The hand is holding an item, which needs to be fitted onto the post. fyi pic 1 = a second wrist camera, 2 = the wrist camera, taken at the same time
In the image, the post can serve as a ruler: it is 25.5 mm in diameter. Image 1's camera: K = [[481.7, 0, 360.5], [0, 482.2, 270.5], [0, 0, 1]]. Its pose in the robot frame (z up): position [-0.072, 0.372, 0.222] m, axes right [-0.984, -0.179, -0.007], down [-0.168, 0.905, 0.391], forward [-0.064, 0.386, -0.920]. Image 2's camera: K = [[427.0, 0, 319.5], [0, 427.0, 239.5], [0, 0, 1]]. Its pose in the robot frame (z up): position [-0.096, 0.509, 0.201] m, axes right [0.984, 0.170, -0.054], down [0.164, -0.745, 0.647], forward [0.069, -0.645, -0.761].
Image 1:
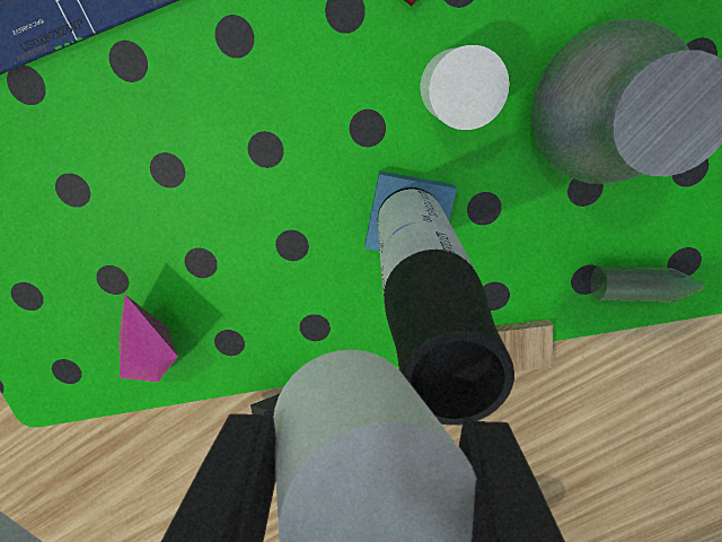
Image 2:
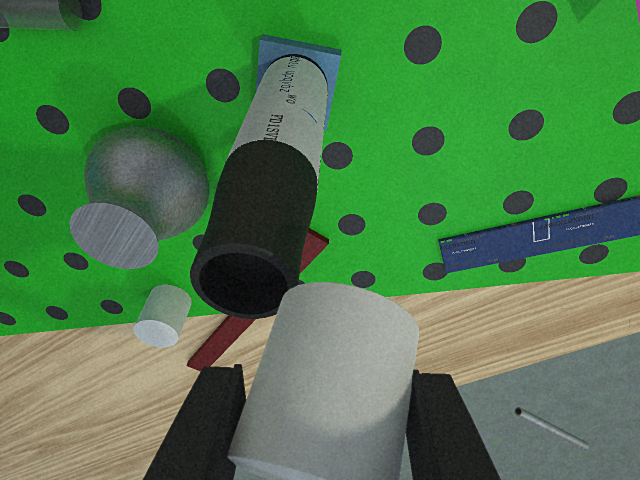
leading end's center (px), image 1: [345, 418]
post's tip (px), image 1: [457, 381]
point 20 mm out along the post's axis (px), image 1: [476, 446]
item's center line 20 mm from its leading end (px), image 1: [366, 472]
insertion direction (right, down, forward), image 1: [0.01, -0.39, 0.92]
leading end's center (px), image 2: [348, 319]
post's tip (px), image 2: [243, 285]
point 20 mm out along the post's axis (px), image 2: [224, 358]
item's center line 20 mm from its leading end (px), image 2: [325, 415]
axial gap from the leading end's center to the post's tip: 10.3 mm
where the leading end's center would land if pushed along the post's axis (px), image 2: [348, 284]
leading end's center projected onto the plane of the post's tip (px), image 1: [347, 387]
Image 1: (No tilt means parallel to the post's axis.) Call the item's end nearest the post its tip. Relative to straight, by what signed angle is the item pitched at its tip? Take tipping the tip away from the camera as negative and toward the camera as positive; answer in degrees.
-12°
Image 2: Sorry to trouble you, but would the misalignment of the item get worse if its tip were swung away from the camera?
No
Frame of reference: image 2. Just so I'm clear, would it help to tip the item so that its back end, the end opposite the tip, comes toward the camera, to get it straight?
Yes
